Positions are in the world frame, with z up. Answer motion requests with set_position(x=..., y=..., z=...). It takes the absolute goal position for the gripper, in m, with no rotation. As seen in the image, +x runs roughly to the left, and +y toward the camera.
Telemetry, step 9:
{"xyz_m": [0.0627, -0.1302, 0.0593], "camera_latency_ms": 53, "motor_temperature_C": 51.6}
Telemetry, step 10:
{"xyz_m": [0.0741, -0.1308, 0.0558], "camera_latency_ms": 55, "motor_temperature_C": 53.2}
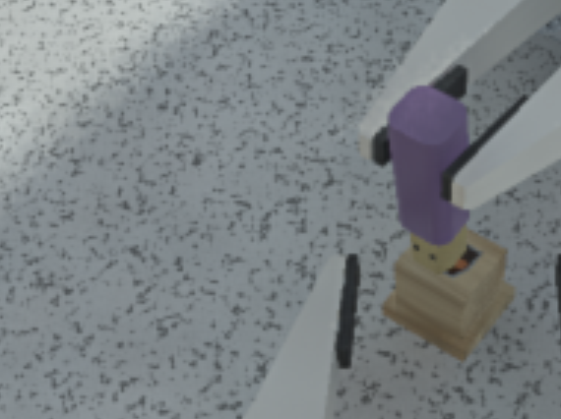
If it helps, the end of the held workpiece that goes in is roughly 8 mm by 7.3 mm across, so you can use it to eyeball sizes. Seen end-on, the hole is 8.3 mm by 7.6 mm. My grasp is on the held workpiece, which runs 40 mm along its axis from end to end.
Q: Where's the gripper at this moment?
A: [0.0741, -0.1308, 0.0558]
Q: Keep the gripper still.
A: set_position(x=0.0741, y=-0.1308, z=0.0558)
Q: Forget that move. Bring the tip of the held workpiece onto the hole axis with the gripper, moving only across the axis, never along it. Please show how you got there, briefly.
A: Now at [0.0741, -0.1308, 0.0558]
Move by [-0.0030, -0.0060, 0.0000]
x: 0.0741 - 0.0030 = 0.0711
y: -0.1308 - 0.0060 = -0.1368
z: 0.0558 + 0.0000 = 0.0558
Final answer: set_position(x=0.0711, y=-0.1368, z=0.0558)
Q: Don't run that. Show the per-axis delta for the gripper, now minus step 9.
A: [0.0114, -0.0006, -0.0035]
